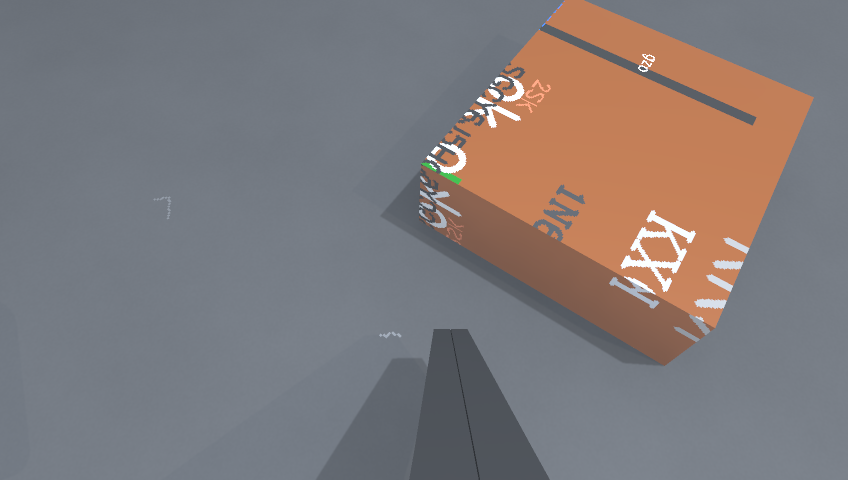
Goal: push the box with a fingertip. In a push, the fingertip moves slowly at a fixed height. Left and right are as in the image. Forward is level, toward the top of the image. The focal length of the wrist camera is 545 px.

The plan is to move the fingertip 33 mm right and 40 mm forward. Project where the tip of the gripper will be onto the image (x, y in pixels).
[567, 211]

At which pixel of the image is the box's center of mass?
[612, 160]

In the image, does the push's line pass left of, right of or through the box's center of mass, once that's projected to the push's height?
Through it

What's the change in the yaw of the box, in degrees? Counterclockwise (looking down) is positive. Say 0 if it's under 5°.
0

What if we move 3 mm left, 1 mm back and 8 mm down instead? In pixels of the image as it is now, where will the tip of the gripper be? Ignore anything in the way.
[434, 369]

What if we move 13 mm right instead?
[504, 355]

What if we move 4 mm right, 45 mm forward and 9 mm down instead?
[458, 210]

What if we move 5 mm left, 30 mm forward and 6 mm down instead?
[425, 250]
